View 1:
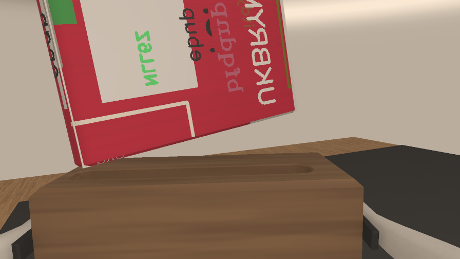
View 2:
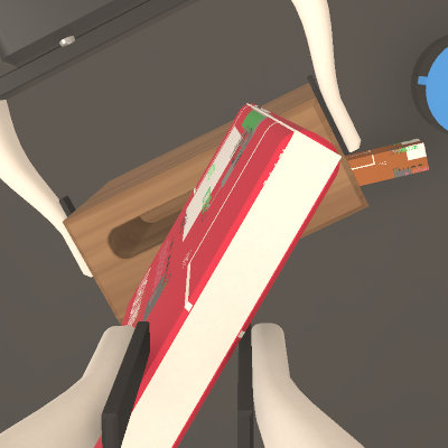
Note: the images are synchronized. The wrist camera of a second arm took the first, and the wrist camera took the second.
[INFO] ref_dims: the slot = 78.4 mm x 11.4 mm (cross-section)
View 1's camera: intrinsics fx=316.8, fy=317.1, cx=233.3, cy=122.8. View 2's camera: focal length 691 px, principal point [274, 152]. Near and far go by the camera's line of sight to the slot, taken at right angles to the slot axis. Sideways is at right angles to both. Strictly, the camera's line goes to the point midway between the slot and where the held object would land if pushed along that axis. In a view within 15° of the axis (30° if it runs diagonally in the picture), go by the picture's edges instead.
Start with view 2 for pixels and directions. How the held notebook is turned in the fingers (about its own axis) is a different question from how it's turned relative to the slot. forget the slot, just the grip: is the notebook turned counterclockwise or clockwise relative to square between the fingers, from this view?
clockwise

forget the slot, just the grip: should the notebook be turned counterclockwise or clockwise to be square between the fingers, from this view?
counterclockwise

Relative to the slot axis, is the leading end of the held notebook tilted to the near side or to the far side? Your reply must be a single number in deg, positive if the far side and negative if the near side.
6

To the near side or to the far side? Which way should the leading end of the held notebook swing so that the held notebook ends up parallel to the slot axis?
near side

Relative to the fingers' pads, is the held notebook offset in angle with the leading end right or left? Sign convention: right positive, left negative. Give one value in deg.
-3

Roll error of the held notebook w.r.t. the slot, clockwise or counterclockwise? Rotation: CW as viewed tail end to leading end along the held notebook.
counterclockwise

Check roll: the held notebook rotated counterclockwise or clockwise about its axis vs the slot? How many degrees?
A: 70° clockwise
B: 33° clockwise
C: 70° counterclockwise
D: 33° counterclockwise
D

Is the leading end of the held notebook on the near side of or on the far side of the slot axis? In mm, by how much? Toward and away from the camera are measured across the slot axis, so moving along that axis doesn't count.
far side, 3.4 mm

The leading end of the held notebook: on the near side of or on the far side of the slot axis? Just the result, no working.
far side
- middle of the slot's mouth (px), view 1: [192, 171]
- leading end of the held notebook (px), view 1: [205, 133]
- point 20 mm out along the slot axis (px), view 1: [189, 110]
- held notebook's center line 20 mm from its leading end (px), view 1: [194, 71]
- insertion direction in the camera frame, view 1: [0.02, 0.99, 0.12]
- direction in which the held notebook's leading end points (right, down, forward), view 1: [0.16, 0.98, 0.13]
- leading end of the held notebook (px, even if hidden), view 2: [198, 214]
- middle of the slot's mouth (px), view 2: [215, 198]
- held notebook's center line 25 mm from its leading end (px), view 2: [197, 231]
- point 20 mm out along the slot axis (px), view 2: [209, 214]
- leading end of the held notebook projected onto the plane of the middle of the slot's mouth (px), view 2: [202, 204]
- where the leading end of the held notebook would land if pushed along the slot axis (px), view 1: [206, 171]
